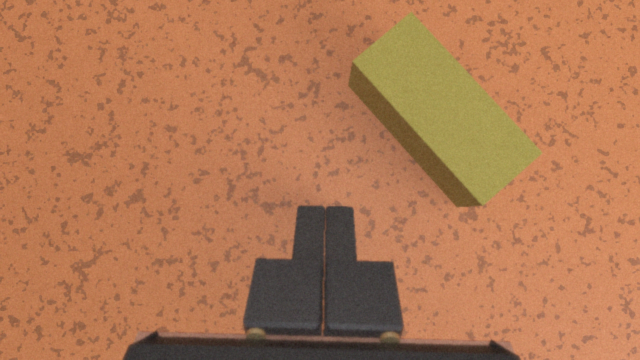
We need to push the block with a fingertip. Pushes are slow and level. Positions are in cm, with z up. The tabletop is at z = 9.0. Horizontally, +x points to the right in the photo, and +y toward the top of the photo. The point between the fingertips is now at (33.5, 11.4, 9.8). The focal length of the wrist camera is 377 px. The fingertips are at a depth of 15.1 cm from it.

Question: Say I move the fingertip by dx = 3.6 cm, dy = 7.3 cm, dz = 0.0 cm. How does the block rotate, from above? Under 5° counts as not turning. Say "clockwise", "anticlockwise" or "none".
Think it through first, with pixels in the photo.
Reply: The push goes from (325, 218) to (412, 41).
In the photo, it goes mostly up.
The center of mass is at (435, 115). Projected to the push's height, it's at (431, 119).
The push's line passes left of the center of mass.
Pushing up, left of the center of mass, turns it clockwise.
Answer: clockwise

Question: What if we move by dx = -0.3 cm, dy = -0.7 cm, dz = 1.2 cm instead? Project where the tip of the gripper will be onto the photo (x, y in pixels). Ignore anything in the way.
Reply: (318, 237)

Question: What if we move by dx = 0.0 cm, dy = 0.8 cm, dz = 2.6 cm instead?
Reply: (325, 193)

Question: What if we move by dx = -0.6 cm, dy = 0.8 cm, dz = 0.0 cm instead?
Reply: (310, 198)
